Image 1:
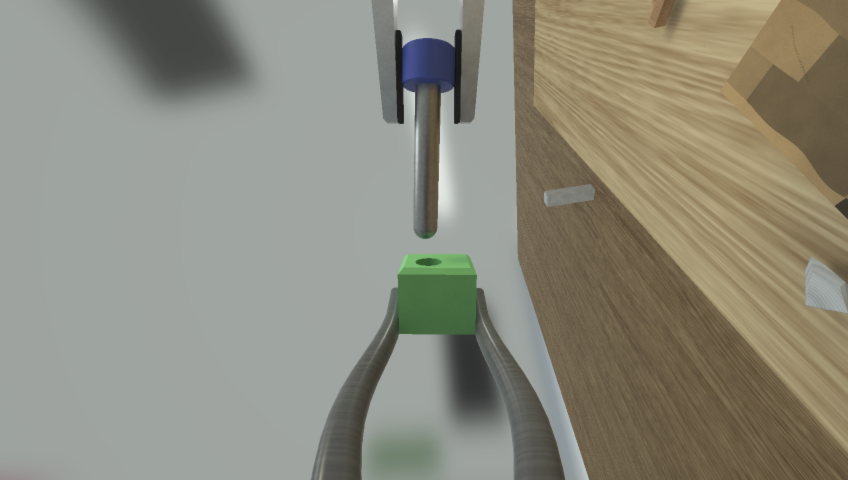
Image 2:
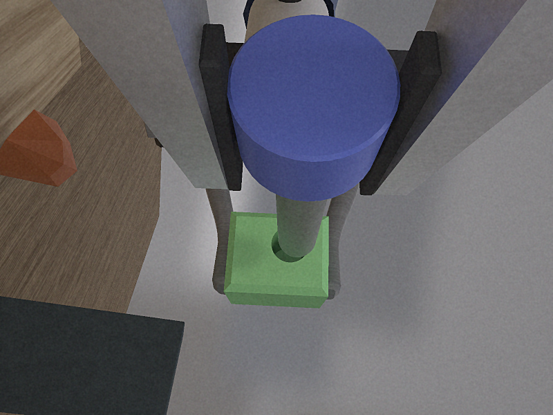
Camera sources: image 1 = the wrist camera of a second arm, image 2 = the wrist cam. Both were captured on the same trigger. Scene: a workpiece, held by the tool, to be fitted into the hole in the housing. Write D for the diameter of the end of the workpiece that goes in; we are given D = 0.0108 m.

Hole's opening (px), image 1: (428,261)
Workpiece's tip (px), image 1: (425,238)
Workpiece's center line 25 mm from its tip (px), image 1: (426,182)
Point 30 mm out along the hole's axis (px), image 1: (428,194)
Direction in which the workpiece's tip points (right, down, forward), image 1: [-0.02, 0.99, 0.16]
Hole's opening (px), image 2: (290,244)
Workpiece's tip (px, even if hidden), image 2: (296,242)
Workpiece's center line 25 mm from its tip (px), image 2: (299,216)
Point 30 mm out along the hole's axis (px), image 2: (294,211)
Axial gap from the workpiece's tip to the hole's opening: 10.0 mm
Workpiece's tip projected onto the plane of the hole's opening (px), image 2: (294,251)
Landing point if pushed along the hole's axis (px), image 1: (425,260)
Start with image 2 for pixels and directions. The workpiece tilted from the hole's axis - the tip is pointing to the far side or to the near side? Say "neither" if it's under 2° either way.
neither
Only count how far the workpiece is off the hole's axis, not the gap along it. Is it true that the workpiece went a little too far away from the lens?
No
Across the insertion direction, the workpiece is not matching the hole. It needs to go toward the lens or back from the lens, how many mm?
Back from the lens, 2.2 mm.
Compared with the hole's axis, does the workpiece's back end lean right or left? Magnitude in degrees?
Left, 1°
